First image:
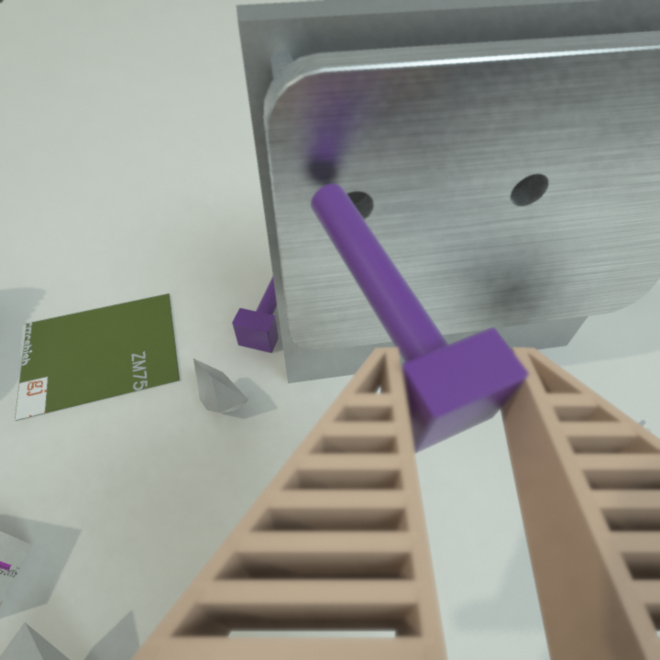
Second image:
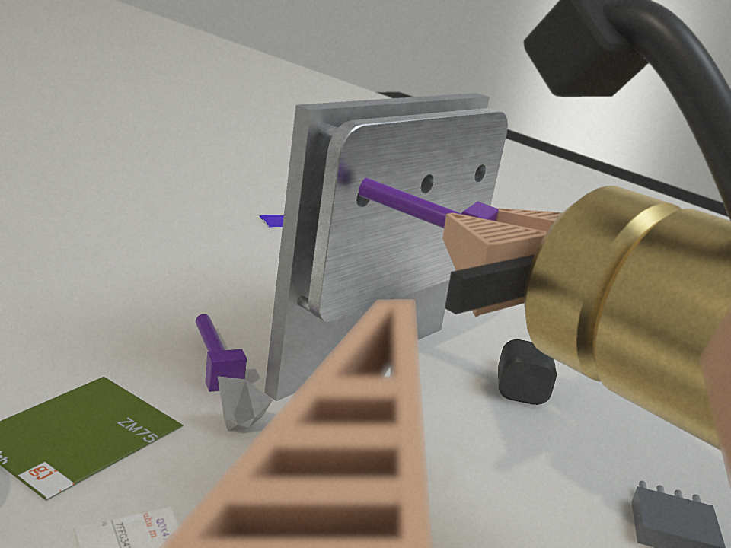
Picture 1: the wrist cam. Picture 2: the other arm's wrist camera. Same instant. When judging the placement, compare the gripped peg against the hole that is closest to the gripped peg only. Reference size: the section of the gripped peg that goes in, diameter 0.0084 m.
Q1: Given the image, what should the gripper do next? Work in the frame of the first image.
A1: Tilt the gripped peg's tail end 14° left and 8° closer to the camera, pivoting on its tip. Shift the gripped peg 5.6 mm right and 8.8 mm farther from the camera. Then guide it straight in.
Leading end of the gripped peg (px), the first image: (327, 199)
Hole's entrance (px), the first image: (354, 207)
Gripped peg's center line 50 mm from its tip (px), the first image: (443, 379)
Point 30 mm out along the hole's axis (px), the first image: (381, 297)
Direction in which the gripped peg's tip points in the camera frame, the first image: [-0.41, -0.78, 0.48]
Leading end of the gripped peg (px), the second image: (363, 186)
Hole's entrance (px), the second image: (364, 196)
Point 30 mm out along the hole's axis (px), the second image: (415, 218)
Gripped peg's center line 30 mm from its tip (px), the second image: (425, 210)
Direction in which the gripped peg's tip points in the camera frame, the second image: [-0.87, -0.37, 0.33]
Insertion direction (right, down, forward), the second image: [-0.73, -0.37, 0.58]
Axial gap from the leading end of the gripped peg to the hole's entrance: 5.1 mm
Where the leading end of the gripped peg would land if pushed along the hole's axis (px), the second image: (355, 183)
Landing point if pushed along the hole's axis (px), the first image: (324, 186)
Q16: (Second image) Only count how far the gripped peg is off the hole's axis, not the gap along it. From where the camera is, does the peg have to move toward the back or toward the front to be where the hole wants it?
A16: back
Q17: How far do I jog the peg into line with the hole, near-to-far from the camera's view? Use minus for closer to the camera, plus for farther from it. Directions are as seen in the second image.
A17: +9.7 mm
